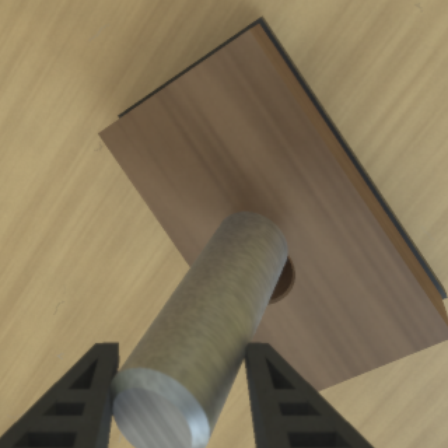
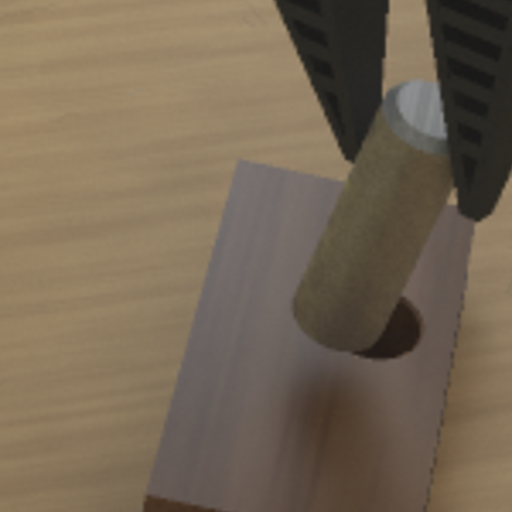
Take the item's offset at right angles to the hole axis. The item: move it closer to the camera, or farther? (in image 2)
Farther
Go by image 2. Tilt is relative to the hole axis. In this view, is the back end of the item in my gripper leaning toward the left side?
No
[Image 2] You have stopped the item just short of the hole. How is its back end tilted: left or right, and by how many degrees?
Right, 10°
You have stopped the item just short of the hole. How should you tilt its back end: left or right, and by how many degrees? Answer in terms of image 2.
Left, 10°
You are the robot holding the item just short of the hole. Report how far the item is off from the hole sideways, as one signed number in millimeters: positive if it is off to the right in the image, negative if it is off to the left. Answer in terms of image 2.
-7 mm
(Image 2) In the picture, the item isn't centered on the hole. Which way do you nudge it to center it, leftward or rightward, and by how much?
Rightward, 7 mm
